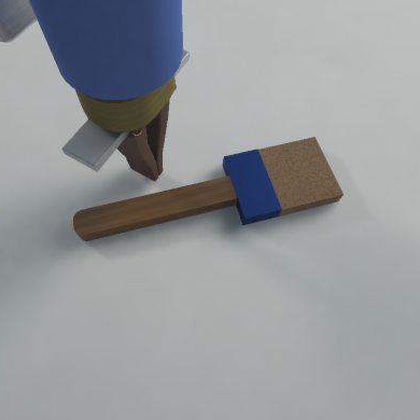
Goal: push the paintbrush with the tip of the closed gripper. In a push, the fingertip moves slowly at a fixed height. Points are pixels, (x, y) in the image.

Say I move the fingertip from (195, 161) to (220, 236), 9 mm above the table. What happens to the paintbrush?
It slides, and turns counterclockwise by about 35° (seen from above).
